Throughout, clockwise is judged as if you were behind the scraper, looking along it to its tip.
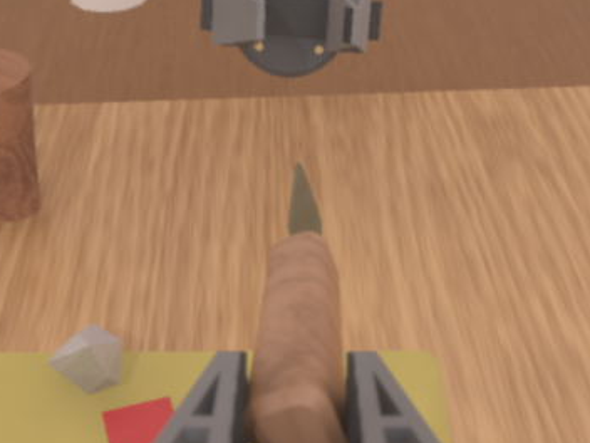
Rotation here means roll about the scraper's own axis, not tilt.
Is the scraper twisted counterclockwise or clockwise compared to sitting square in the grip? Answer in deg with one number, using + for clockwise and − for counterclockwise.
-21

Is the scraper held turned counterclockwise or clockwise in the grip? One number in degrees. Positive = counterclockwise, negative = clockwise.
21

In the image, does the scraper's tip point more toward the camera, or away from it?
away
